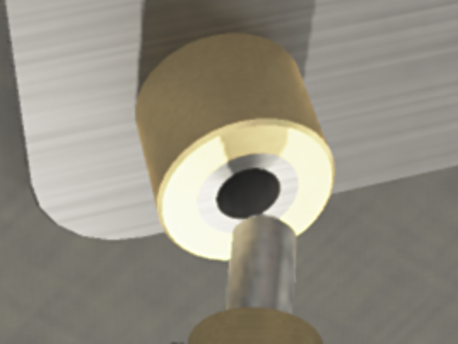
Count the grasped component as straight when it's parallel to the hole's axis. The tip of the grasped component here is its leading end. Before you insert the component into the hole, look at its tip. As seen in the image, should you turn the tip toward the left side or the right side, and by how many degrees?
The left side, 18.4 degrees

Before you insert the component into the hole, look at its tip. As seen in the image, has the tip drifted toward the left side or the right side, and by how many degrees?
The right side, 18.4 degrees

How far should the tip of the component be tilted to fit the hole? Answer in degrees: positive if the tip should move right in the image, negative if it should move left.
-18.4°

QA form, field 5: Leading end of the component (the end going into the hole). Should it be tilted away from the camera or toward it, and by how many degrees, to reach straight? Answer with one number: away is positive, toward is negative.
5.2°

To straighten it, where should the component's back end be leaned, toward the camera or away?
It should be leaned toward the camera.

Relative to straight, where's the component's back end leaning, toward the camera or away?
It's leaning away from the camera.
